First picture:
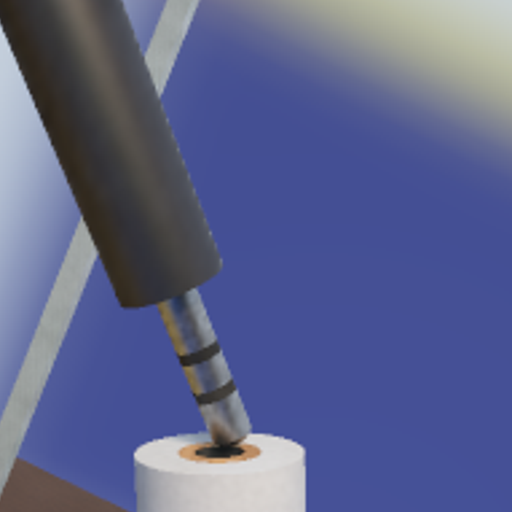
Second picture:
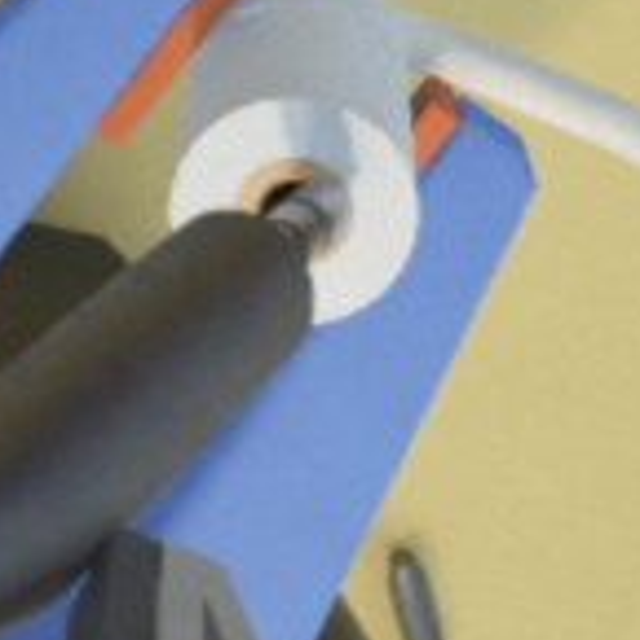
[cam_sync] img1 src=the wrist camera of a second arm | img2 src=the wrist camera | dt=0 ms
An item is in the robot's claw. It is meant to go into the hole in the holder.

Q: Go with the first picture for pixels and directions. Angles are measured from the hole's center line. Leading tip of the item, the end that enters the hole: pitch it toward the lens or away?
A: Toward the lens
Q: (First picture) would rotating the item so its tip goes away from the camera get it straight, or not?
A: no
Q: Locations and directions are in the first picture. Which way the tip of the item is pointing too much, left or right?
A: It points too much to the right.
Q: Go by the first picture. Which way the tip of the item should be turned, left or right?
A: It should be turned to the left.
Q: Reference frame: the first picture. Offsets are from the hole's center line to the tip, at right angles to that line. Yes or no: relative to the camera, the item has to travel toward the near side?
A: Yes
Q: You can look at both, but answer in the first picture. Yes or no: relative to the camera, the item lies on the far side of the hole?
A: Yes
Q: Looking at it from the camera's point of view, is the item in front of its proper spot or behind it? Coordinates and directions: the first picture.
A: behind
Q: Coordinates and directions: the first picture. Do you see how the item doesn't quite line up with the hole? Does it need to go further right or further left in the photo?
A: It needs to go further left.
